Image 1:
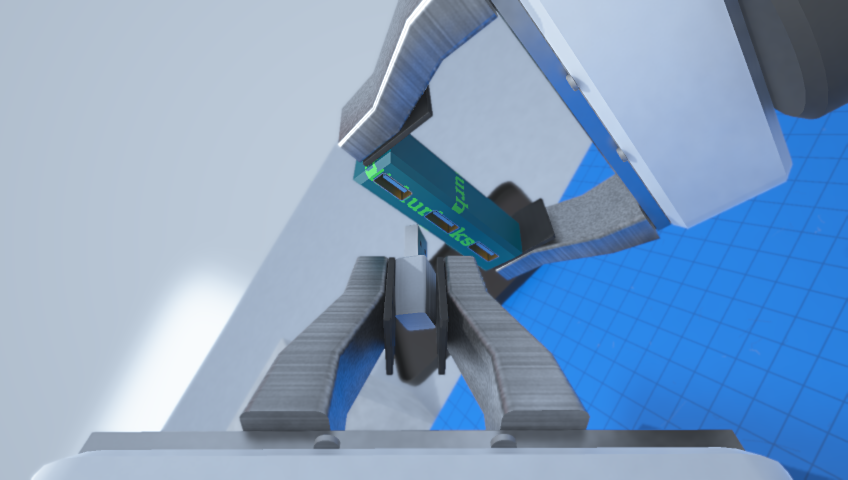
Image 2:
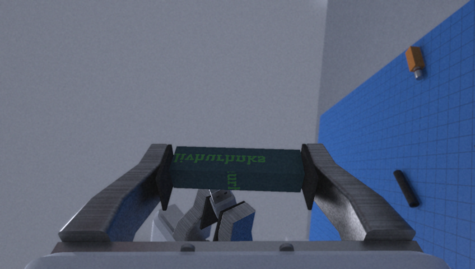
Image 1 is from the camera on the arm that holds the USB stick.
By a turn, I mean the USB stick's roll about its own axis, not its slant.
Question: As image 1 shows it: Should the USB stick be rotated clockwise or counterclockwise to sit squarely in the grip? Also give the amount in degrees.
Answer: Clockwise, 16 deg
